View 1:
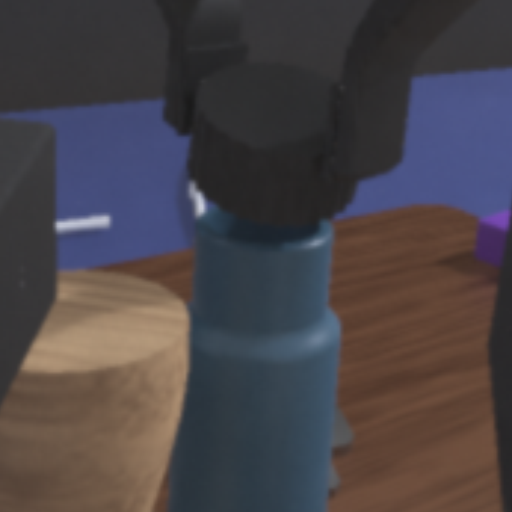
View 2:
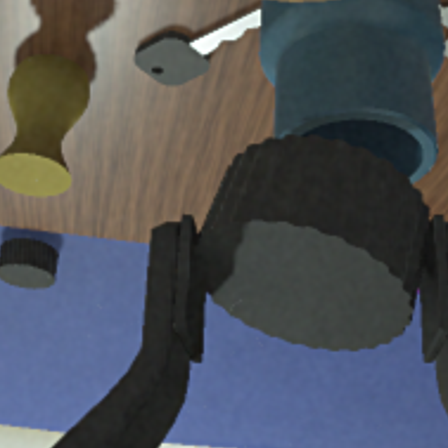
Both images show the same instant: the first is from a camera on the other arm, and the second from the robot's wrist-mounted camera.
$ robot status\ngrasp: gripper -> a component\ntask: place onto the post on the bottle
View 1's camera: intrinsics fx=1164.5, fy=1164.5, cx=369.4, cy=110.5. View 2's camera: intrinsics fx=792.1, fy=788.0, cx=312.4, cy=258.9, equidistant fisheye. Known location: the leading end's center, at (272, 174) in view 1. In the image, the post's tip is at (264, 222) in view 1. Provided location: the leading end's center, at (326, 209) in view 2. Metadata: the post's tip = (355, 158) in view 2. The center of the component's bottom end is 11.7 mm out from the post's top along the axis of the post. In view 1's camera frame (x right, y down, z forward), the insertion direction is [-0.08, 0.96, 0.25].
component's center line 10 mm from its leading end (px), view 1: (281, 127)
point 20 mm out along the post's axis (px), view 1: (271, 119)
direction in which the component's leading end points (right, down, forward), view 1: [-0.20, 0.85, 0.50]
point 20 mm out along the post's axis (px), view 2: (359, 275)
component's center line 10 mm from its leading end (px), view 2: (308, 266)
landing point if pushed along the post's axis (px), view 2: (325, 142)
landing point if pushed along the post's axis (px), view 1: (268, 235)

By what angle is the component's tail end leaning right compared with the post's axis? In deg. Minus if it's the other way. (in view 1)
6

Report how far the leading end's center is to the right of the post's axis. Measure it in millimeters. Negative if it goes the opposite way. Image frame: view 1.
1

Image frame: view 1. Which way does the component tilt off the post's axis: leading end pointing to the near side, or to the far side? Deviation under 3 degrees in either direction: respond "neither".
far side

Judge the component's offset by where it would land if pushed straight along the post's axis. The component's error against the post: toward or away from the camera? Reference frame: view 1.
Toward

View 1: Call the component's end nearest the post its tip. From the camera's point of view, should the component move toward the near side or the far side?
Toward the far side.

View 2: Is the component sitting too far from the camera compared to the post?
No

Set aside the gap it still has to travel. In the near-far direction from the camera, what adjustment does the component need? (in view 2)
Move it farther from the camera.
